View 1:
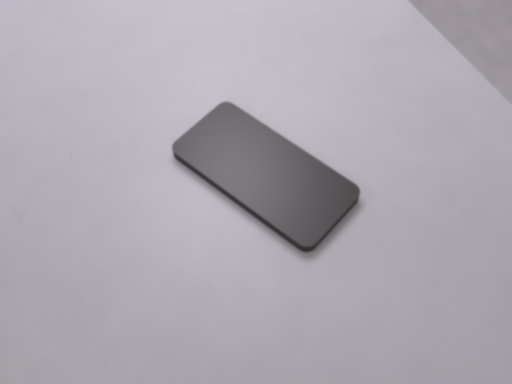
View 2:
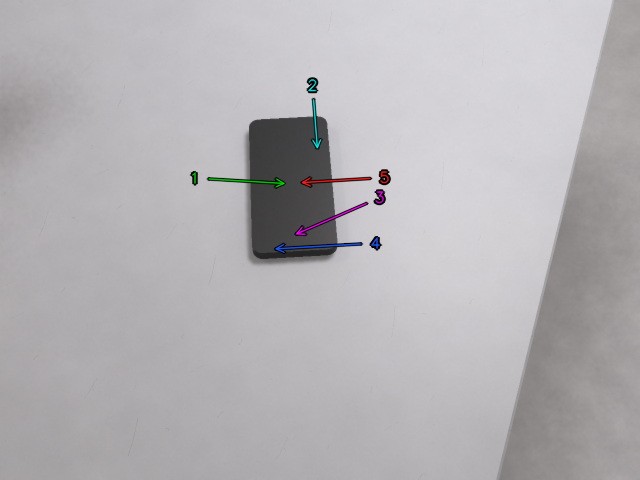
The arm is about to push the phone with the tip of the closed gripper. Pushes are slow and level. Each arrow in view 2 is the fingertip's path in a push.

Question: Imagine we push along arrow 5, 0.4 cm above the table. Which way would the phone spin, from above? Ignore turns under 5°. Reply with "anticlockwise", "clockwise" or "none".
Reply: none
